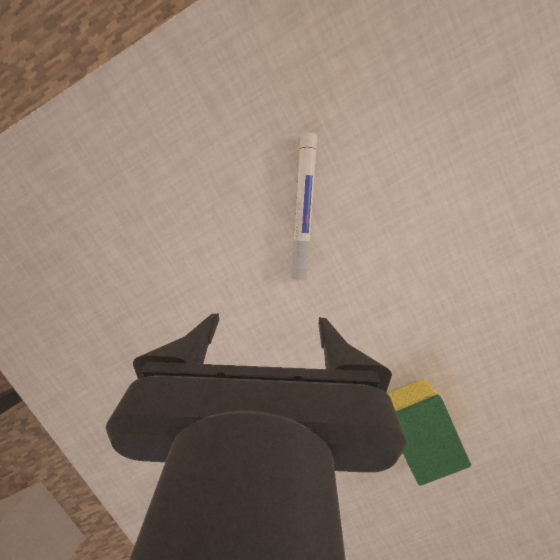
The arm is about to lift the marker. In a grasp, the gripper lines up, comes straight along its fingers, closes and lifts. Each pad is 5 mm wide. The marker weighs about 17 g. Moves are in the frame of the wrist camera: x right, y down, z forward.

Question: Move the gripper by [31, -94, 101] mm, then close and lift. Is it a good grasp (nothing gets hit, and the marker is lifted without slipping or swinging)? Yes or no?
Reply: Yes

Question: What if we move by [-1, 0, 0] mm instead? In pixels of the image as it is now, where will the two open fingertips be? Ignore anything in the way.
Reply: [217, 316] and [316, 320]

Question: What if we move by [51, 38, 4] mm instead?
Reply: [298, 373] and [395, 377]

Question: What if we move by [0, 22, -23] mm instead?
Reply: [209, 362] and [324, 367]

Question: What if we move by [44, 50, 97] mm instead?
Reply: [285, 353] and [348, 355]

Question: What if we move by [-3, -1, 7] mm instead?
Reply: [217, 313] and [312, 317]

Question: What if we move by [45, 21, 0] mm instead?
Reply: [289, 348] and [389, 353]

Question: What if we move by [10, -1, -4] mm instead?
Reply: [233, 315] and [335, 319]

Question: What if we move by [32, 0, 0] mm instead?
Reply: [270, 316] and [369, 320]
